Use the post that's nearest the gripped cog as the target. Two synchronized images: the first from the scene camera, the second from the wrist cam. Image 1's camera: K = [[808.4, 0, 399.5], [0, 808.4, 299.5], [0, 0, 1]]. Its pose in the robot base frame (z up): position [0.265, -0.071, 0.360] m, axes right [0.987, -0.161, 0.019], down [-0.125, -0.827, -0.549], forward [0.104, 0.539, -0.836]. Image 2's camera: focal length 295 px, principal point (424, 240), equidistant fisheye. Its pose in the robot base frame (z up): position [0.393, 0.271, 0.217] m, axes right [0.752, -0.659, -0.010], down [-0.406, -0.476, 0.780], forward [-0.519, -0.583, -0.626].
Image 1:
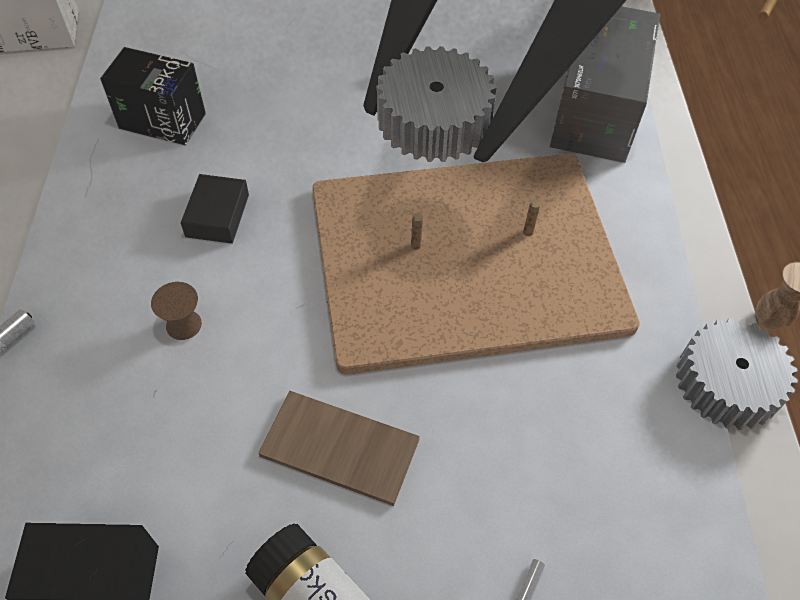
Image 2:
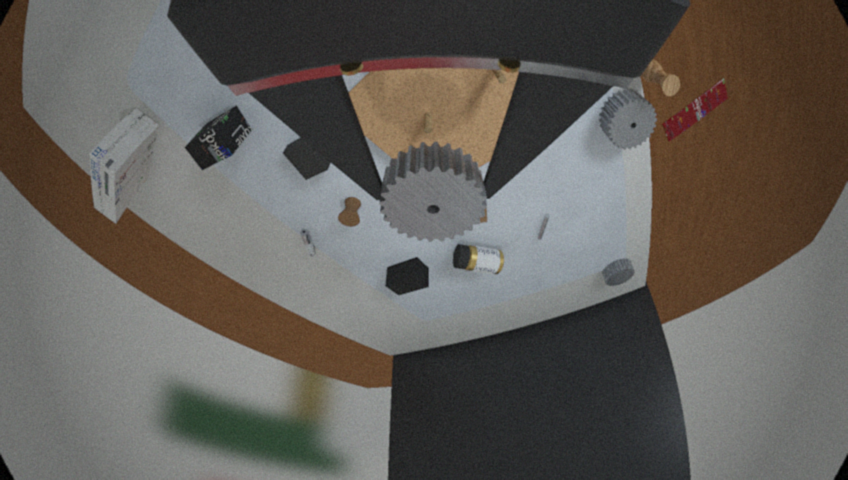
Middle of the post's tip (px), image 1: (417, 216)
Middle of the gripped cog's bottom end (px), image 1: (434, 119)
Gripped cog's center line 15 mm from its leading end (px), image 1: (436, 94)
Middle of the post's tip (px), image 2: (428, 130)
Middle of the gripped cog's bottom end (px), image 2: (432, 182)
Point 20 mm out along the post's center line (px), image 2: (428, 145)
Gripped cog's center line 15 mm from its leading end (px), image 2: (433, 202)
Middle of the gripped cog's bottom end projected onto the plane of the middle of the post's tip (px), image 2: (431, 122)
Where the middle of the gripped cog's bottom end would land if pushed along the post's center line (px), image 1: (427, 211)
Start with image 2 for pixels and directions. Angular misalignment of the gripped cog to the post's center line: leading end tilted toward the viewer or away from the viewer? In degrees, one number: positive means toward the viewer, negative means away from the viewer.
1
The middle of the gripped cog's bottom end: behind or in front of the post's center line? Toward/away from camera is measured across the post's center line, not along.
In front
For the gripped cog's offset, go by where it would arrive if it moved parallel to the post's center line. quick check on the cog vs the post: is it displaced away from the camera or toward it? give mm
toward the camera, 6.0 mm
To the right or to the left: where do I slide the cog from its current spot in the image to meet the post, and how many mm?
To the left, 2.5 mm
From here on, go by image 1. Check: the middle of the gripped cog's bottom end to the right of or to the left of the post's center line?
Right
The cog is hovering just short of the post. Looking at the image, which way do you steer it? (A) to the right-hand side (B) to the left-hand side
B
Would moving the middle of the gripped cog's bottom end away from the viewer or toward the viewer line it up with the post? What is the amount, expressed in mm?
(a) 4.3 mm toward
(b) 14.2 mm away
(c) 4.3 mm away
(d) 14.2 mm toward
a
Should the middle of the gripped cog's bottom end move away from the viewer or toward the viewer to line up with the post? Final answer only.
Toward
